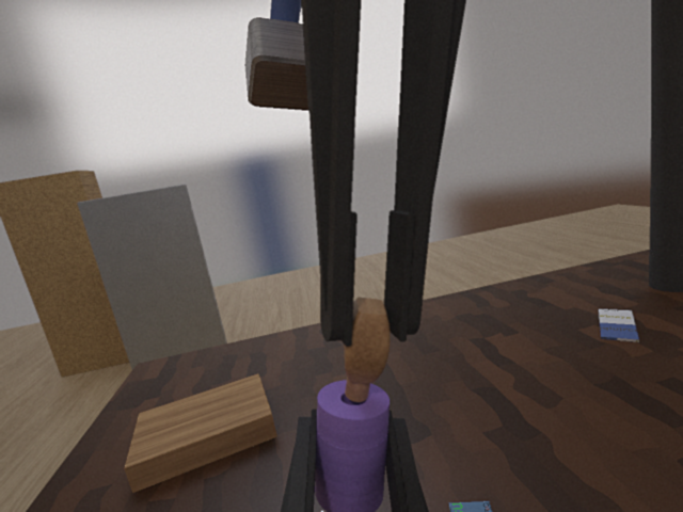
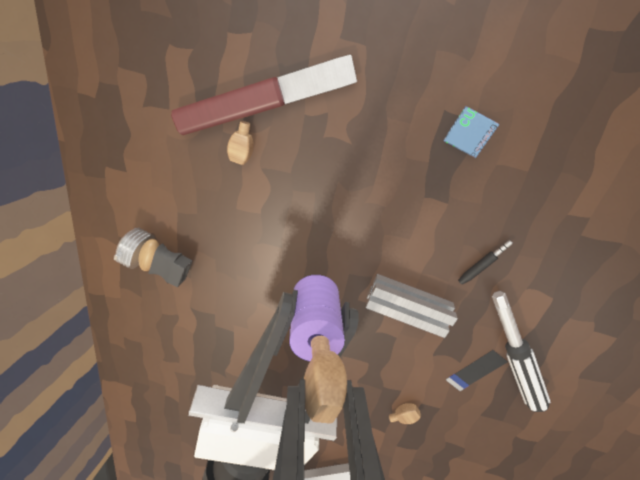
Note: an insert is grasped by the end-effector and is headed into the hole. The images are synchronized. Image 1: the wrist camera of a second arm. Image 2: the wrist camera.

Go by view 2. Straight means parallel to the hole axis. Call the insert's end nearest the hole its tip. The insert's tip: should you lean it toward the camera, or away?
away

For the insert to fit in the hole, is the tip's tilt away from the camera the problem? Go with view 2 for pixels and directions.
No

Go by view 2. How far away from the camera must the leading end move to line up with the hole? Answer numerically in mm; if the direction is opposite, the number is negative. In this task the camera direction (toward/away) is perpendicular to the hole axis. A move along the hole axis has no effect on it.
0.5

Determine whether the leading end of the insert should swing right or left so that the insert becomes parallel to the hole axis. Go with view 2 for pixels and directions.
right
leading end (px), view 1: (356, 394)
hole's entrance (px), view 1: (353, 398)
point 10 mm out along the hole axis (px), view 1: (355, 365)
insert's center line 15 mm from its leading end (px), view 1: (363, 348)
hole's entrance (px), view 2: (317, 341)
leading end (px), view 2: (320, 341)
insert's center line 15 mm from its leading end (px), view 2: (323, 377)
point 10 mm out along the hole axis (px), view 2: (317, 361)
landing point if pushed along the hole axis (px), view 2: (320, 340)
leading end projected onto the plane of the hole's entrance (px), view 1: (356, 396)
